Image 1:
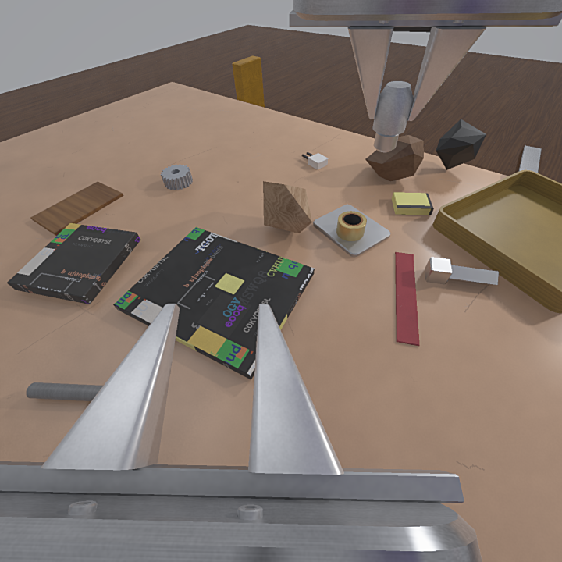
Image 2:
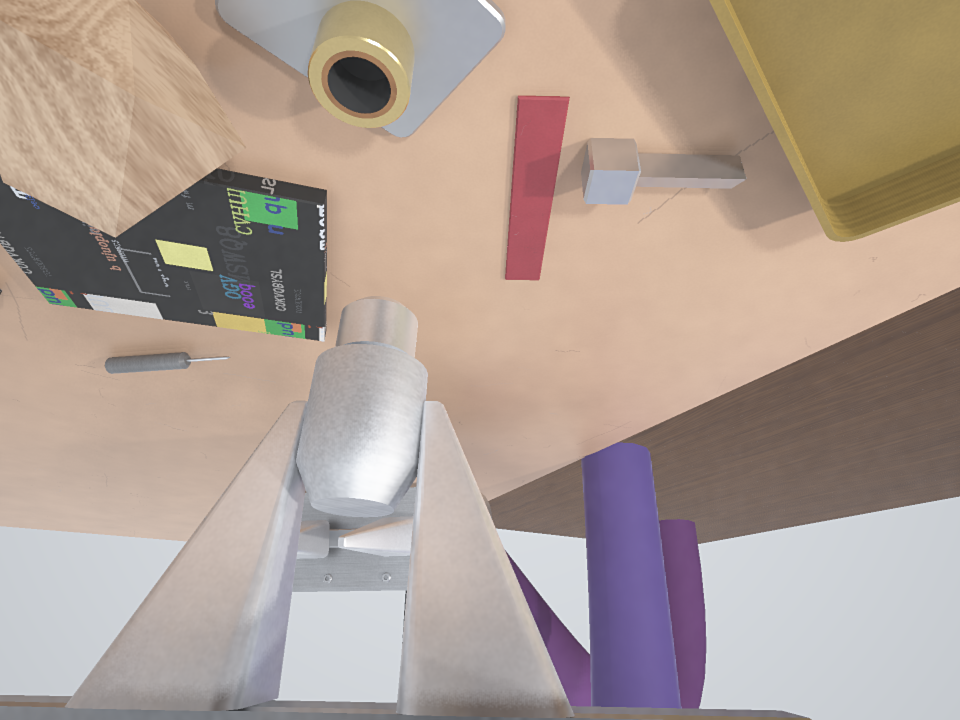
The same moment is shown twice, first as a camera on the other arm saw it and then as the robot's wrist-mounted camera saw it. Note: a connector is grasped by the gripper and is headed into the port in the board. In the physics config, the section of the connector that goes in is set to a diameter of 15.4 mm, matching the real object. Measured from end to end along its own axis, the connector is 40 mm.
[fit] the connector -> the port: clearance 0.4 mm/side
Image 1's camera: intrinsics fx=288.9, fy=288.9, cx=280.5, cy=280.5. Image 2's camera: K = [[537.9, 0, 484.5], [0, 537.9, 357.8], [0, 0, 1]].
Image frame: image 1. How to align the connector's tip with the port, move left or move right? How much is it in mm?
left, 13 mm
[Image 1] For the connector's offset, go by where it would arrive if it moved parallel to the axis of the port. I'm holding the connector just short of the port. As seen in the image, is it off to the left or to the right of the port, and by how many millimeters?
To the right, 13 mm
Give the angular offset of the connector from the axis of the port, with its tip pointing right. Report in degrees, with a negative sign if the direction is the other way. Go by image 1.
0.5
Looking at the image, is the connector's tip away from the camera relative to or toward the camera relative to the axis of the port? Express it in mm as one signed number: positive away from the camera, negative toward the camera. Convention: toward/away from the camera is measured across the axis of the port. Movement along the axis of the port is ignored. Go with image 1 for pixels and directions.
-2
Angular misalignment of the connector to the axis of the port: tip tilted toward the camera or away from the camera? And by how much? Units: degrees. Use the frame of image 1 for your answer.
toward, 1.0 degrees
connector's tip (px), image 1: [383, 149]
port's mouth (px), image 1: [352, 219]
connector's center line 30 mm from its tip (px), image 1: [394, 102]
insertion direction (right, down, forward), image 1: [0.04, 0.64, 0.77]
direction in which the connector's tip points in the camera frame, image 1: [0.04, 0.65, 0.76]
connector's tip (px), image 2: [381, 311]
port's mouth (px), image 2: [359, 86]
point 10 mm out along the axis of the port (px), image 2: [354, 112]
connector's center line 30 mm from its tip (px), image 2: [361, 451]
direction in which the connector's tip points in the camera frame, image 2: [0.03, -0.87, 0.48]
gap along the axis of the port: 67 mm
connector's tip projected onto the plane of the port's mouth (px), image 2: [409, 96]
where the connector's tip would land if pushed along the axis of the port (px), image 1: [366, 222]
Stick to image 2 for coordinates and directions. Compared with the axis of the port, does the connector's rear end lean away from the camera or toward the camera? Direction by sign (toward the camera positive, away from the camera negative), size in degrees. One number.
0.9
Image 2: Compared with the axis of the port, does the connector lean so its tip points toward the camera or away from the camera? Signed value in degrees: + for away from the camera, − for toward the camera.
0.9
